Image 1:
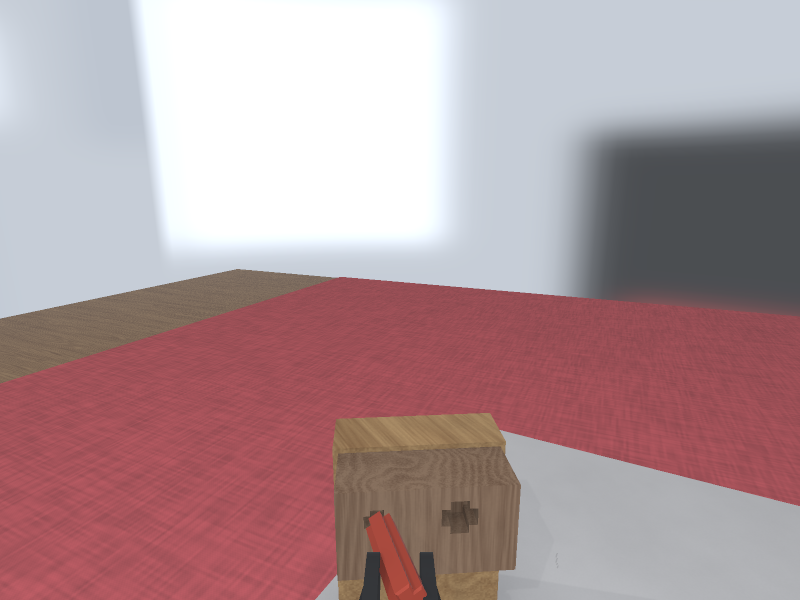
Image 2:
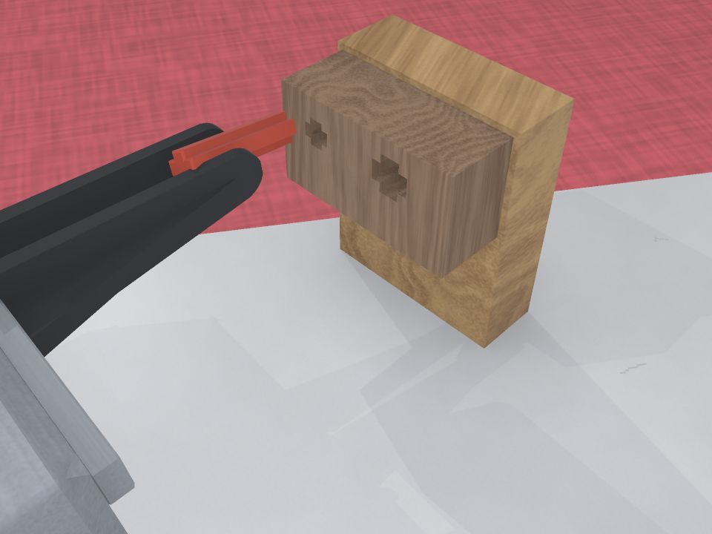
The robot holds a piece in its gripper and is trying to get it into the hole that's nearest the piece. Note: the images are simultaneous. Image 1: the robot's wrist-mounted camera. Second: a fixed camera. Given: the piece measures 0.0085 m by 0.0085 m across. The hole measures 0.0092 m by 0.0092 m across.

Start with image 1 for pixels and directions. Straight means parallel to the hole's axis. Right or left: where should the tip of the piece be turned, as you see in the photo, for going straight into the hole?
right
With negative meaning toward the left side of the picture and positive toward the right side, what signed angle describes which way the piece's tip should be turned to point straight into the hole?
+9°
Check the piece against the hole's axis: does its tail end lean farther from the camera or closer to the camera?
Closer
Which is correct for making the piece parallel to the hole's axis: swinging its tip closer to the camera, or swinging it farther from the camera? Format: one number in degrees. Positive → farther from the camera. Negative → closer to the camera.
-13
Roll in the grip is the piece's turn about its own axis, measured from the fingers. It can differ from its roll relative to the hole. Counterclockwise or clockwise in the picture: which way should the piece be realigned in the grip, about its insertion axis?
clockwise
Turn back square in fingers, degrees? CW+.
+29°
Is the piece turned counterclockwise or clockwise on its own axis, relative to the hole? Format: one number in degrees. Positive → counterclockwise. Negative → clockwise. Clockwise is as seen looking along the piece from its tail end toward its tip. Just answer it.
+27
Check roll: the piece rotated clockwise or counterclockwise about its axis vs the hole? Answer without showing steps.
Counterclockwise
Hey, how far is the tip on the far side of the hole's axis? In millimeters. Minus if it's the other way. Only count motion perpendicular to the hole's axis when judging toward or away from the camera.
-8.6
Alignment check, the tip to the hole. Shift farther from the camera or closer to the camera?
Farther
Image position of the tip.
(380, 525)
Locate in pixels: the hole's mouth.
(377, 522)
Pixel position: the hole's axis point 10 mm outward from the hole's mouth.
(378, 543)
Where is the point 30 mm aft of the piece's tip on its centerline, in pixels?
(402, 581)
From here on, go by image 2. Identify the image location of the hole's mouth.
(316, 134)
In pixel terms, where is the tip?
(284, 126)
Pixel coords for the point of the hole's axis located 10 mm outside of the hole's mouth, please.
(289, 148)
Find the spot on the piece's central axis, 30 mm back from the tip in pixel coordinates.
(207, 157)
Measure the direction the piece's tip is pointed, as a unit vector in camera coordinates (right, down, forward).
[0.57, -0.38, 0.73]
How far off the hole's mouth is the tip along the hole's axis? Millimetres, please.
12.0 mm
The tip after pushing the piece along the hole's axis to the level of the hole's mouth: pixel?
(317, 109)
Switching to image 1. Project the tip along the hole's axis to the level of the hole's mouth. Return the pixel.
(379, 500)
